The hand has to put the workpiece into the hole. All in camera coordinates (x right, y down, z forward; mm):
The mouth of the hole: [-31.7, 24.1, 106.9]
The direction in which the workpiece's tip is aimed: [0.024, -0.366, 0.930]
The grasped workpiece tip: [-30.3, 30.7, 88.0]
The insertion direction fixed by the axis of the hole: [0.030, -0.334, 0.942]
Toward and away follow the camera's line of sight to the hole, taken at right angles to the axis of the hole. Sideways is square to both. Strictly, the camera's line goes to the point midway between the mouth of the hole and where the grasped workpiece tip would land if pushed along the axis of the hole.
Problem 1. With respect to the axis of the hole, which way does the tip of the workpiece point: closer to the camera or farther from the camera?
Closer

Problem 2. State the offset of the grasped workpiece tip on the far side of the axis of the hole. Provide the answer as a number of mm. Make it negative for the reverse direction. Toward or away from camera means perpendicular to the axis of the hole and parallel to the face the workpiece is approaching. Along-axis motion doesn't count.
-1.1

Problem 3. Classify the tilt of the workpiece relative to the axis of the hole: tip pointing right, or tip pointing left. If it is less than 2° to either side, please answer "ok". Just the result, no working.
ok

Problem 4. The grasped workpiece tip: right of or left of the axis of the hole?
Right
